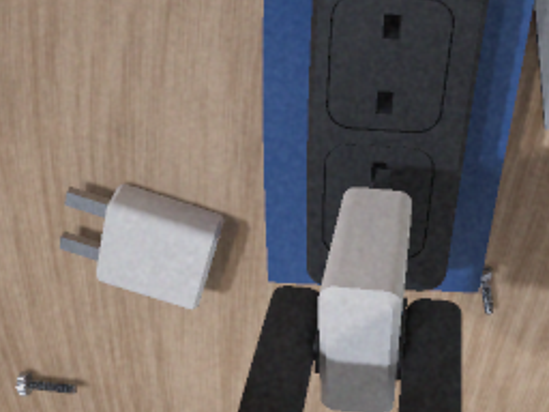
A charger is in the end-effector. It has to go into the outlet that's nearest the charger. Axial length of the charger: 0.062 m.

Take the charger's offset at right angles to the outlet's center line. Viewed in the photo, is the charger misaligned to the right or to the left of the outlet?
Right

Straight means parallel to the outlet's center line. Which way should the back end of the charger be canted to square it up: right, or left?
It should be canted right.

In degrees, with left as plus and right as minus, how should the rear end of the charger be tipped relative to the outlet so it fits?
-4°

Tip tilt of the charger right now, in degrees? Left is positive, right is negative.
-4°
